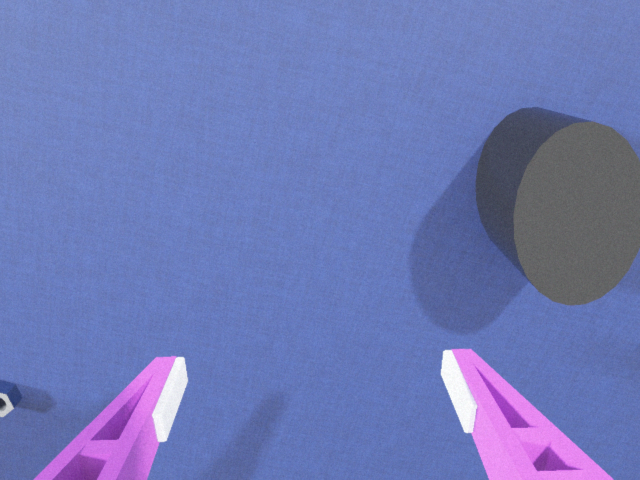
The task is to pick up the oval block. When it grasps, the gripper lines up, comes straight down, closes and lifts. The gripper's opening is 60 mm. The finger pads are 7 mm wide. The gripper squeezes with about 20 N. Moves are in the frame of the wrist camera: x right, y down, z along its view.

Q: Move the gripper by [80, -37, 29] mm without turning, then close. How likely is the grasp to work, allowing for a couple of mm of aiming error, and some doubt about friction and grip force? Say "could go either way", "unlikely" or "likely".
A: could go either way
